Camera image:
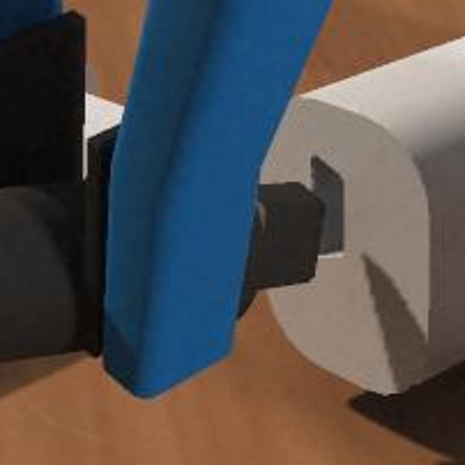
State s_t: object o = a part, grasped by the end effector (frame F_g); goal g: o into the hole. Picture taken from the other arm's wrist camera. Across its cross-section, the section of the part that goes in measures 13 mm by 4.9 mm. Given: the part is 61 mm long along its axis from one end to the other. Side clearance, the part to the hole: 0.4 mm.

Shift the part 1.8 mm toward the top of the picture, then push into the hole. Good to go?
No. Swing the part's rear end 10° toward the bottom of the picture and 13° further from the camera, pivoting on its tip. Then make that move, and push it straight in.
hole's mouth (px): (327, 211)
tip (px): (305, 236)
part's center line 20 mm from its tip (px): (192, 251)
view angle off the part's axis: 40°
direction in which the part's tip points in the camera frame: [0.66, -0.07, 0.75]
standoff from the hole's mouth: 4.9 mm
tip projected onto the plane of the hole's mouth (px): (334, 224)
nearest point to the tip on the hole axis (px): (298, 223)
